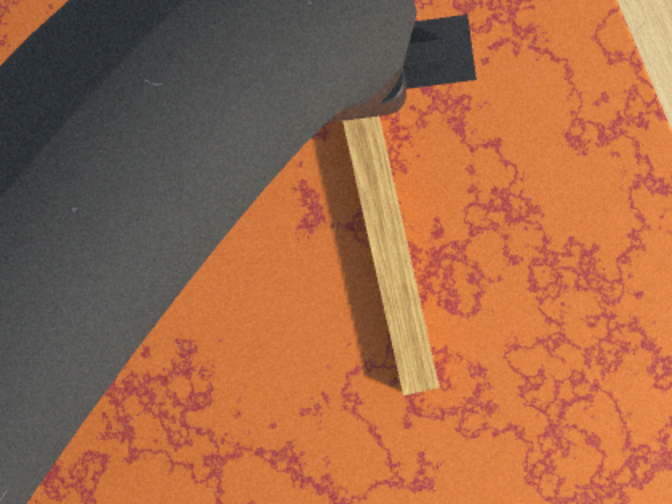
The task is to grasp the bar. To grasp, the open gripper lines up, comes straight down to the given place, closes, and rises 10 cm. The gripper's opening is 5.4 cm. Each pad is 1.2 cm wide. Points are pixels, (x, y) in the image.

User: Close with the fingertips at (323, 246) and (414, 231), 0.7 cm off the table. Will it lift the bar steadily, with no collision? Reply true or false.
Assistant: true
